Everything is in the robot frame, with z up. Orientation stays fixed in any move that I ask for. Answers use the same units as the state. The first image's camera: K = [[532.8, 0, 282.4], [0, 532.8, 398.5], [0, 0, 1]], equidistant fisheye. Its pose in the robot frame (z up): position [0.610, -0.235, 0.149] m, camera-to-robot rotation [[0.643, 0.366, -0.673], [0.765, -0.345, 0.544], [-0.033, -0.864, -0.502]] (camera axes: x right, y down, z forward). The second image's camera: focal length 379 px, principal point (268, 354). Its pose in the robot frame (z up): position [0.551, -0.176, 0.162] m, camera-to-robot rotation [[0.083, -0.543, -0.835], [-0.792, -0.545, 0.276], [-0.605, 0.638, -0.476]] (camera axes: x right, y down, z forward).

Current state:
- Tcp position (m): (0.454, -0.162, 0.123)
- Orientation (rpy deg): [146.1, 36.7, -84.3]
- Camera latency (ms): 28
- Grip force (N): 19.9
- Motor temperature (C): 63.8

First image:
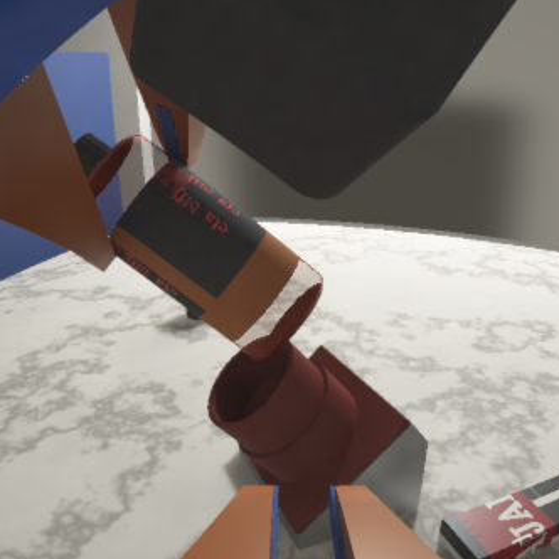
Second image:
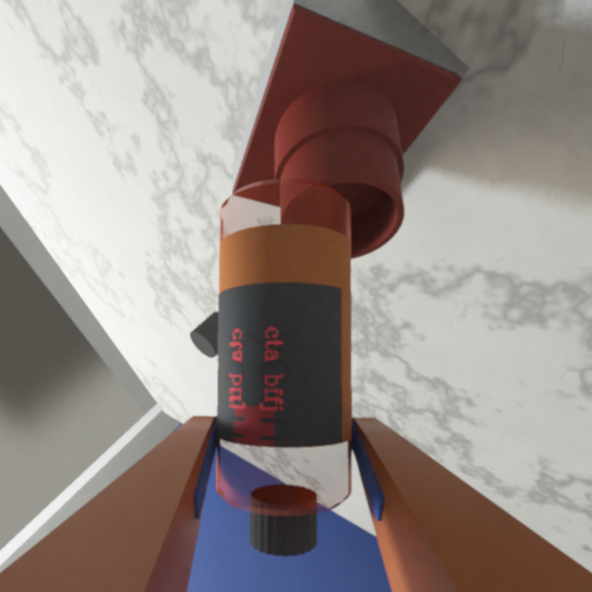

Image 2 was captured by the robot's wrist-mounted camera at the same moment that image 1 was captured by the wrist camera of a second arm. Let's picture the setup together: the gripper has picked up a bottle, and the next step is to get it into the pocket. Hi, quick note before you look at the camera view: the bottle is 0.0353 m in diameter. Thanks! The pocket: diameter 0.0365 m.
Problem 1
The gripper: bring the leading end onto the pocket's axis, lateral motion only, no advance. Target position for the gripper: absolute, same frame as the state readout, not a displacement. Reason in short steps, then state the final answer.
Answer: Now at (0.454, -0.162, 0.123)
Move by (-0.019, -0.015, -0.016)
x: 0.454 - 0.019 = 0.435
y: -0.162 - 0.015 = -0.177
z: 0.123 - 0.016 = 0.107
Answer: (0.435, -0.177, 0.107)
